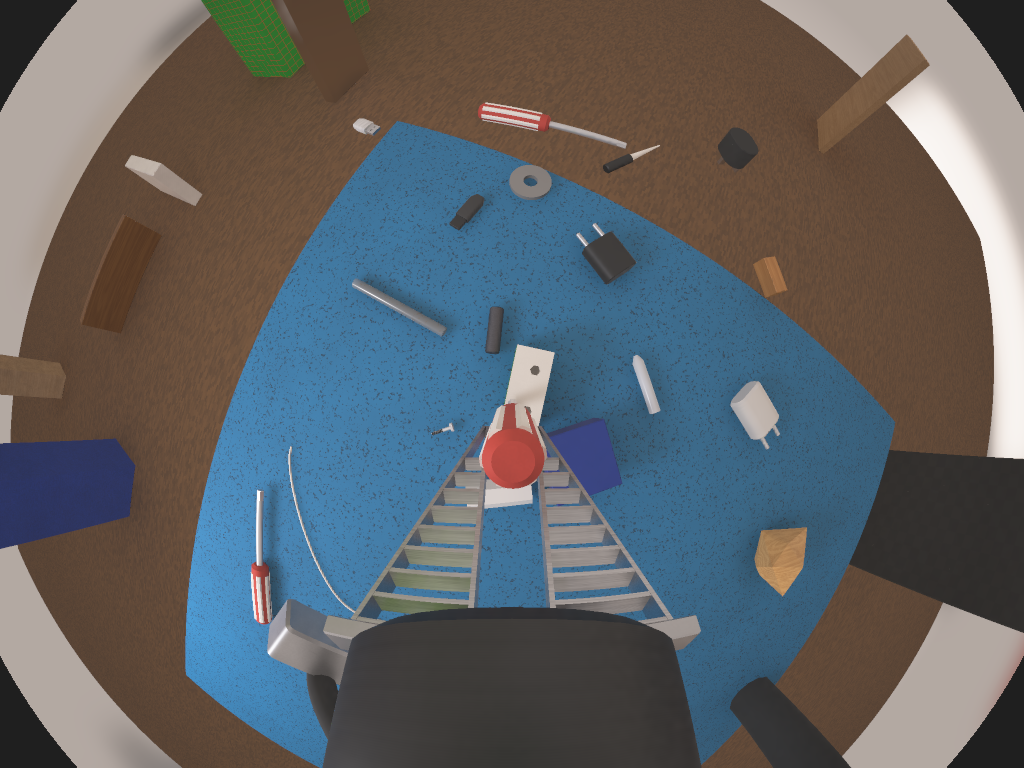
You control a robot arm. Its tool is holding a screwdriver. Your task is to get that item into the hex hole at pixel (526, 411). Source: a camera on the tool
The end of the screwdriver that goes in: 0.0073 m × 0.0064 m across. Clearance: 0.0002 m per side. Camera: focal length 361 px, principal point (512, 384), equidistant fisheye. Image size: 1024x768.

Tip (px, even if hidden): (512, 403)
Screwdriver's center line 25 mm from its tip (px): (512, 407)
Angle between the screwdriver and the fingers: 25.5 degrees
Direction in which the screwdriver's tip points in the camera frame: [0.00, -0.06, 1.00]
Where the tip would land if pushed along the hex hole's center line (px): (512, 402)
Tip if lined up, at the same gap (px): (526, 411)
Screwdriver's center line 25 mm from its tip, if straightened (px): (512, 407)
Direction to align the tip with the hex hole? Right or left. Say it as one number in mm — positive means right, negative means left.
10.1
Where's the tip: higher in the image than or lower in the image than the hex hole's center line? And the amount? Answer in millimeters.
6.0 mm higher
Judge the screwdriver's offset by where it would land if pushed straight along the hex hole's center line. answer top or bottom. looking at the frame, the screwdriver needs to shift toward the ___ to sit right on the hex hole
bottom
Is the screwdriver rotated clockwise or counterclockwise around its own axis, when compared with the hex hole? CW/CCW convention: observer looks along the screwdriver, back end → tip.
Counterclockwise
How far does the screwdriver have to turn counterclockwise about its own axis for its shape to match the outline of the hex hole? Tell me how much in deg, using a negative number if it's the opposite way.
-12.1
